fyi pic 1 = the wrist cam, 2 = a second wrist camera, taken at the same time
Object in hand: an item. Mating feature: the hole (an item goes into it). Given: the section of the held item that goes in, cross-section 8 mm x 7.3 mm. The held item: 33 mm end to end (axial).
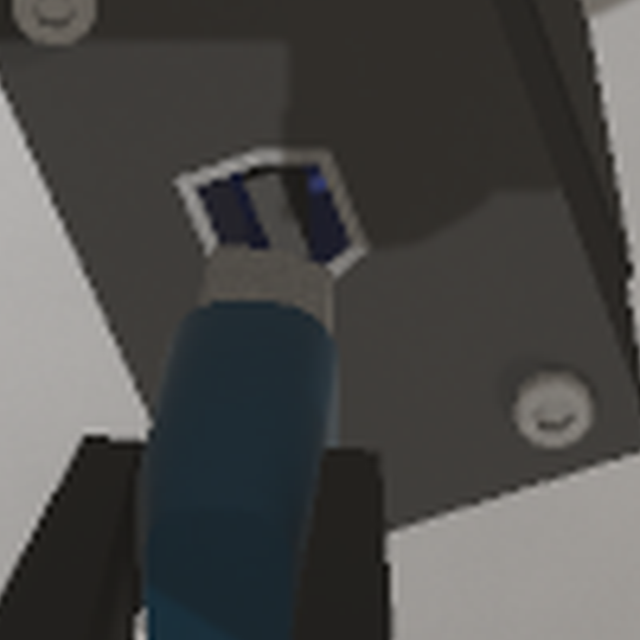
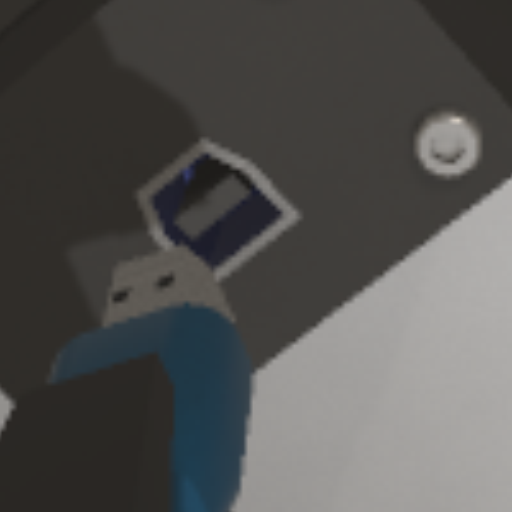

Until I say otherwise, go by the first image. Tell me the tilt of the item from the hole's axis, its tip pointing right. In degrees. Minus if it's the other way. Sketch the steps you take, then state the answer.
Tip at [272, 305]
30 mm back along its center line: [223, 571]
If it were straight, that would be at [268, 557]
The difference has a component of 45.3 px left
At about 18.62 px/mm, that's 45.3 / 18.62 = 2.4 mm
Its tail end leans asin(2.4 / 30) = 5° that way, so its tip points right
Answer: 5

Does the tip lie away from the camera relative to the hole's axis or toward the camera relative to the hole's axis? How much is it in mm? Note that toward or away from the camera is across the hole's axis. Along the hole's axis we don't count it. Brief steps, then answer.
The first image: tip at [272, 305], hole at [277, 224]
The second image: tip at [168, 293], hole at [210, 210]
Let g be the gap along the axis, d the offset away from the first image's camera, and s the offset to the right in the first image
s ≈ -0.2 mm
In the first image it looks 4.9 mm out along the axis: 0.43 g + 0.9 d = 4.9
In the second image it looks 7.0 mm out along the axis: 0.41 g - 0.57 d - 0.71 s = 7.0
Solving: g = 14.6 mm, d = -1.5 mm
Answer: toward, 1.5 mm

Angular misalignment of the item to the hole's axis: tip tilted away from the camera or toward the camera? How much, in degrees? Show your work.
Tip at [272, 305]
30 mm back along its center line: [223, 571]
If it were straight, that would be at [268, 557]
The difference has a component of 15.3 px away from the camera
At about 15.97 px/mm, that's 15.3 / 15.97 = 1.0 mm
Its tail end leans asin(1.0 / 30) = 2° that way, so its tip points toward the camera
Answer: toward, 2 degrees

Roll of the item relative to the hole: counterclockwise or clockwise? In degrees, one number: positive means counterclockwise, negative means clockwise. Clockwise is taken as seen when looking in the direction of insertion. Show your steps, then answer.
Across its tip, its midline runs from [212, 302] to [332, 308]
Matched to the hole, that would run from [216, 321] to [328, 289]
So it's rolled about 21° clockwise
Answer: -21
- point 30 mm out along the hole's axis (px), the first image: [274, 450]
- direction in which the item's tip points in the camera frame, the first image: [0.06, -0.53, 0.85]
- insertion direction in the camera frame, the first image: [-0.03, -0.50, 0.87]
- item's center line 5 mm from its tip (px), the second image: [162, 325]
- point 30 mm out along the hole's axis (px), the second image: [154, 375]
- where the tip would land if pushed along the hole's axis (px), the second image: [195, 218]
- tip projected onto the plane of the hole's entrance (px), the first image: [274, 203]

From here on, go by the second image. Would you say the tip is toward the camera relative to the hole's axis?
no

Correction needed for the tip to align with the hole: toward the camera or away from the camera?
toward
